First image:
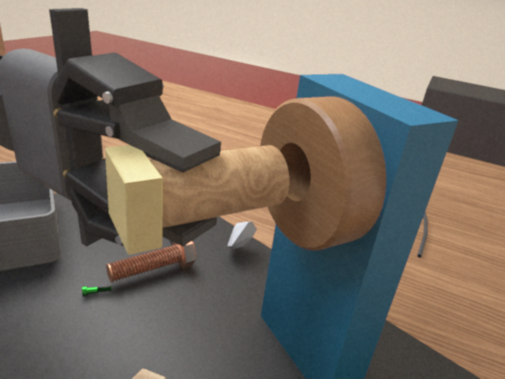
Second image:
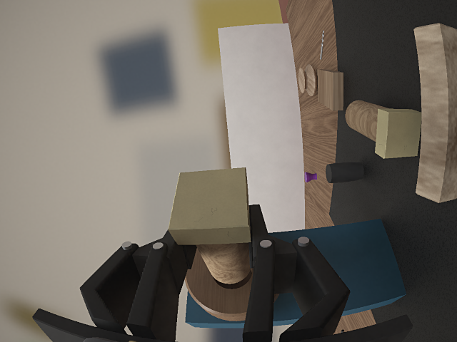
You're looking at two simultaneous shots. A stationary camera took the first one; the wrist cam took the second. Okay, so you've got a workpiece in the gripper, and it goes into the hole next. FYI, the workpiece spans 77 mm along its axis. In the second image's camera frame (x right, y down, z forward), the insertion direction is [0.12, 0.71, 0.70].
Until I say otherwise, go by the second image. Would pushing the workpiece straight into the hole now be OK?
Yes. It's lined up and straight, so push it straight in.
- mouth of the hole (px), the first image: (292, 171)
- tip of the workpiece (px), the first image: (272, 175)
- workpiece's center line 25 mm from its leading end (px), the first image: (227, 182)
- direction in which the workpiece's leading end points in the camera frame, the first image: [0.87, -0.15, 0.48]
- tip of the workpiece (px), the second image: (230, 263)
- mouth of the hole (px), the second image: (232, 270)
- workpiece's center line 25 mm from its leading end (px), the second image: (225, 248)
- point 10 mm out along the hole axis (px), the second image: (230, 265)
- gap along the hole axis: 13 mm
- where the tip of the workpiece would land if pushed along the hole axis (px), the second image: (232, 270)
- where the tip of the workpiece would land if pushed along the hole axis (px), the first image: (292, 171)
